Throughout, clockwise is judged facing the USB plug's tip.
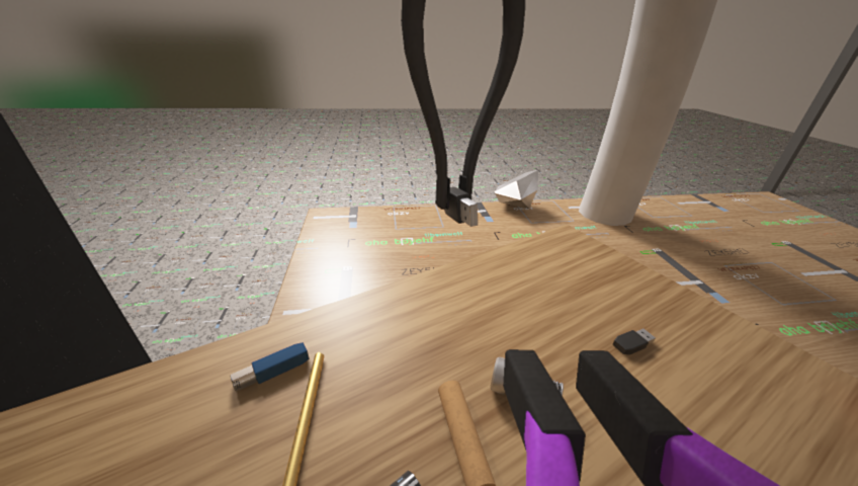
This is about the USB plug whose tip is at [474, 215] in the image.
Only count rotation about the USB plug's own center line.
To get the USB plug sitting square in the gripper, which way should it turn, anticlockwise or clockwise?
Clockwise
